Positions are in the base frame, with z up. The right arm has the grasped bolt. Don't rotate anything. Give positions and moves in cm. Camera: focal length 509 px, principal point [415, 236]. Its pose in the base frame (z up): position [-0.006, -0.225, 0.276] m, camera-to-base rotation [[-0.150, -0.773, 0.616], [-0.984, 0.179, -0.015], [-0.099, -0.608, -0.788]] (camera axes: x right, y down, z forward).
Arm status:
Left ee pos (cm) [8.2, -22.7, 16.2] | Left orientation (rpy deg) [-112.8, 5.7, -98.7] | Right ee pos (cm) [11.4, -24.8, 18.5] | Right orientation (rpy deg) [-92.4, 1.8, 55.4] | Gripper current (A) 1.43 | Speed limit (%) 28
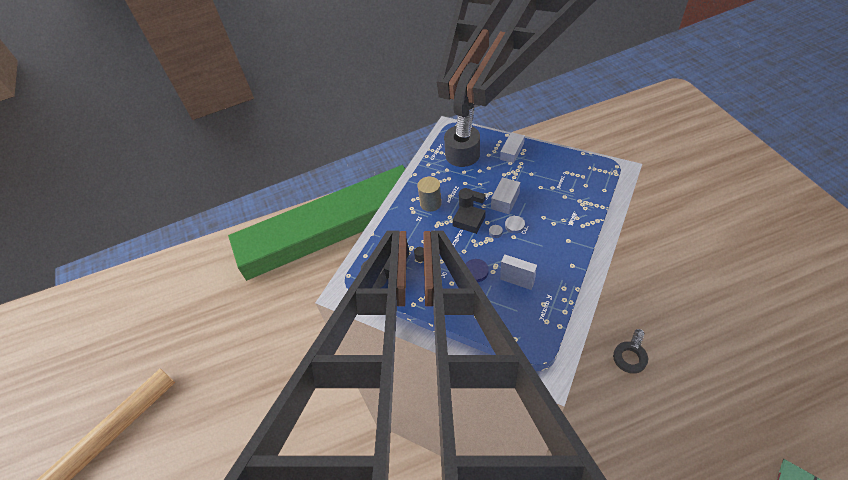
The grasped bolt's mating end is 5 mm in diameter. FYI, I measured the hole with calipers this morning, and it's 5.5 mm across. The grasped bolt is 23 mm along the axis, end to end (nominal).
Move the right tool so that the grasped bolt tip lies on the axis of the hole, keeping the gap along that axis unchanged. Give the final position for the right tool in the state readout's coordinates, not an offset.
[12.0, -24.9, 18.5]
